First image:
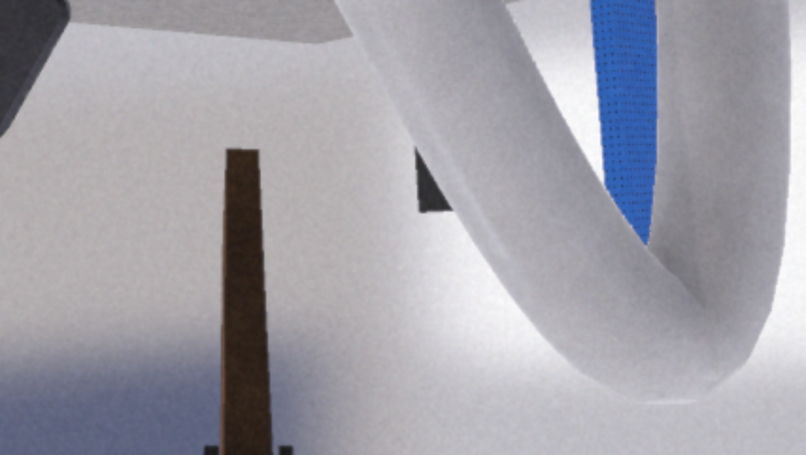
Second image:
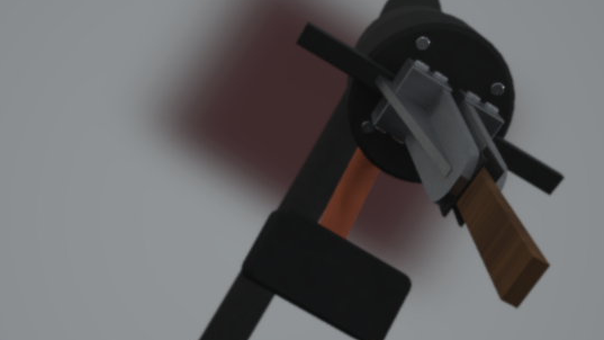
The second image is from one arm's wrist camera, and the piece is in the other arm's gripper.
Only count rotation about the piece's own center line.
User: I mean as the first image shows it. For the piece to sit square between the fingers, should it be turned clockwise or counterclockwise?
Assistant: counterclockwise

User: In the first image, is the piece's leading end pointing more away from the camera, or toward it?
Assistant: away
